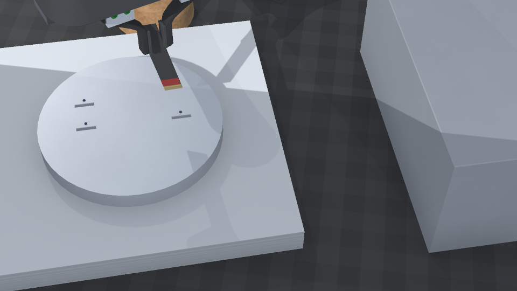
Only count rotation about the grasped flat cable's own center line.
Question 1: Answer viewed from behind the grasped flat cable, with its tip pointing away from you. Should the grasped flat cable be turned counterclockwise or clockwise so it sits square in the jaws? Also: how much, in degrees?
Counterclockwise, 30°
